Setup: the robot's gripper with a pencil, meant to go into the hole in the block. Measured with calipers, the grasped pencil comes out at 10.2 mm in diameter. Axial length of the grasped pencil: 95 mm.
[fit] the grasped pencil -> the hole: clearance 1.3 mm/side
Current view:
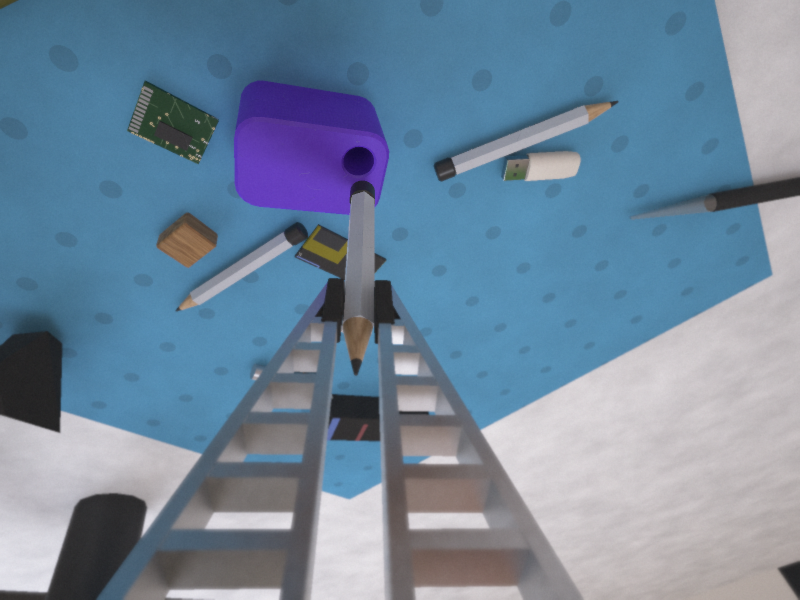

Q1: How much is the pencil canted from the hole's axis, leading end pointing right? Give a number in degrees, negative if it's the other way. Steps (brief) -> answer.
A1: Leading end at (362, 190)
50 mm back along its center line: (359, 266)
If it were straight, that would be at (380, 269)
The difference has a component of 19.7 px left
At about 3.01 px/mm, that's 19.7 / 3.01 = 6.5 mm
Its rear end leans asin(6.5 / 50) = 7° that way, so its leading end points right
Answer: 7
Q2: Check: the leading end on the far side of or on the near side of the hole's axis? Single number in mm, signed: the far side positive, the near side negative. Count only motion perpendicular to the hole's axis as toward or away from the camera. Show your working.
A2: Leading end at (362, 190), hole at (358, 162)
Gap along the axis ≈ 9.3 mm
Pushed straight in, it lands at (360, 179)
Its miss has a component of 16.4 px to the far side
Scale that way ≈ 2.18 px/mm
Offset = 16.4 / 2.18 = 7.5 mm
Answer: 7.5
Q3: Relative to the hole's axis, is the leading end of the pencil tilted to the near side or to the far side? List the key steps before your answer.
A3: If it were straight, the pencil would be seen about 32° from end-on
It's seen about 29° from end-on
Its rear end leans 32 - 29 = 3° to the near side, so its leading end points to the far side
Answer: far side
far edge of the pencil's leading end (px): (364, 199)
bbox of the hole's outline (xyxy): [343, 147, 374, 176]
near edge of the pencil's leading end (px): (360, 181)
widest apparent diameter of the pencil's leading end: 20 px
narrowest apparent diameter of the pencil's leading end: 18 px
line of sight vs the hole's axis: 28°
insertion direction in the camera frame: [-0.17, -0.70, 0.70]
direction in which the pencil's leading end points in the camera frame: [-0.03, -0.68, 0.73]
